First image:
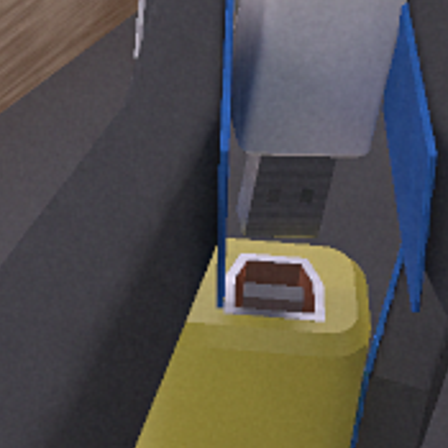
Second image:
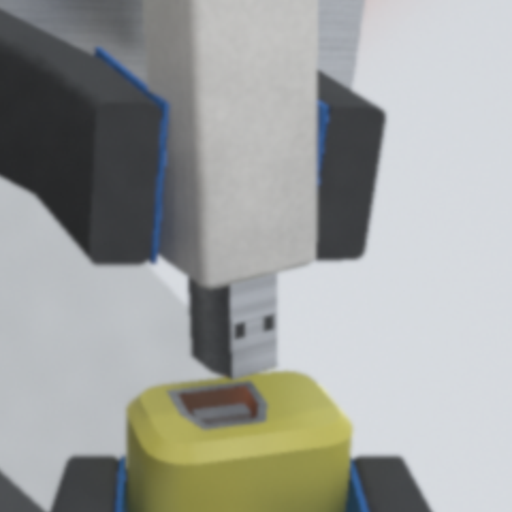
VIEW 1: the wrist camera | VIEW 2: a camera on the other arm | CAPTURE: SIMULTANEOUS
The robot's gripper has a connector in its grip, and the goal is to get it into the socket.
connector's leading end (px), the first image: (273, 216)
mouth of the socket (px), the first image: (274, 285)
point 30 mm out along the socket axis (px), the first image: (308, 43)
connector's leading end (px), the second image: (238, 362)
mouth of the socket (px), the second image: (221, 405)
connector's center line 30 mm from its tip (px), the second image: (231, 90)
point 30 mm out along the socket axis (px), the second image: (231, 150)
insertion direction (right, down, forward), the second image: [-0.01, 0.89, 0.45]
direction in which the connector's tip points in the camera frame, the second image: [0.05, 0.89, 0.45]
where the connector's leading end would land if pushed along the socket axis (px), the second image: (236, 416)
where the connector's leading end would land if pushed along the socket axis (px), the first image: (266, 267)
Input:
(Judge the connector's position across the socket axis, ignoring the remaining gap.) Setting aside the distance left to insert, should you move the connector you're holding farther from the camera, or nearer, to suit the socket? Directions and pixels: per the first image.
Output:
Nearer
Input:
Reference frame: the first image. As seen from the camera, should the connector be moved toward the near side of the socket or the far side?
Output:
near
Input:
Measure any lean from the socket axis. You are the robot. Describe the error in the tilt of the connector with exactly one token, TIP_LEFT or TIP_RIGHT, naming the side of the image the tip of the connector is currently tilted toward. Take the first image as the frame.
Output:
TIP_LEFT
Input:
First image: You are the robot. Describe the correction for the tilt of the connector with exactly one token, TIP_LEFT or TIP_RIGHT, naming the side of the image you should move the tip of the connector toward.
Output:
TIP_RIGHT
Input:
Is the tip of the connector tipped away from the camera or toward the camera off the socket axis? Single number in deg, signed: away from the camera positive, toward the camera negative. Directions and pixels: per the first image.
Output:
1
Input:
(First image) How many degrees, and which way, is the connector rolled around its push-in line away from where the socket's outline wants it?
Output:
11° counterclockwise.
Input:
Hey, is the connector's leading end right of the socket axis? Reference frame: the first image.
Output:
no
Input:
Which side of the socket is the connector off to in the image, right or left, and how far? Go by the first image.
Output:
Left, 1.1 mm
